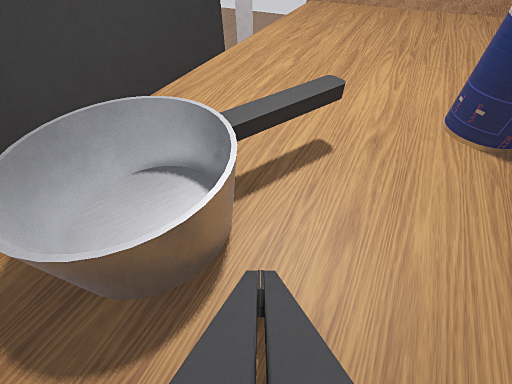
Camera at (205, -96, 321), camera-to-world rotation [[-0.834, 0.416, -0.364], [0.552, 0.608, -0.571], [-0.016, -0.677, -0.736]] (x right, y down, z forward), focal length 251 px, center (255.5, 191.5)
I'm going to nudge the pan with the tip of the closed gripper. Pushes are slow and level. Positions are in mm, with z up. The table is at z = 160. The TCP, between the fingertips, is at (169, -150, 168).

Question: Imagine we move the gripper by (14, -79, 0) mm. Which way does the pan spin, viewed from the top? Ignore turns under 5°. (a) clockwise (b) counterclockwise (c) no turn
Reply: b

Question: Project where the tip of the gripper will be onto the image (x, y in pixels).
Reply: (188, 209)

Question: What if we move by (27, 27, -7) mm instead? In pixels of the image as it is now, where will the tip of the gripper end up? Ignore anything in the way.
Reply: (247, 353)

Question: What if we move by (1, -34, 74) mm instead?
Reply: (218, 161)

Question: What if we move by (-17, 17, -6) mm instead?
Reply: (298, 292)
